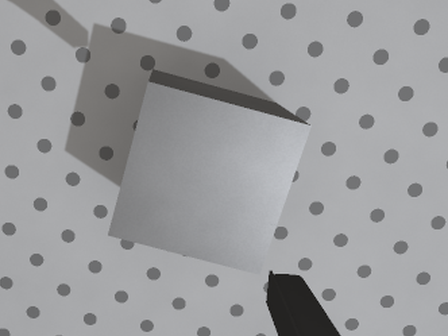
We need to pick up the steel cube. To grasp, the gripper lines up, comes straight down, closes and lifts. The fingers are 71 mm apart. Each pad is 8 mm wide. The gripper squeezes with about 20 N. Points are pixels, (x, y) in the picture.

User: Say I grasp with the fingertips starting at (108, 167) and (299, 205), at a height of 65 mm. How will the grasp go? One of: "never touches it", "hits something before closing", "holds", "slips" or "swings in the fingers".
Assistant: never touches it
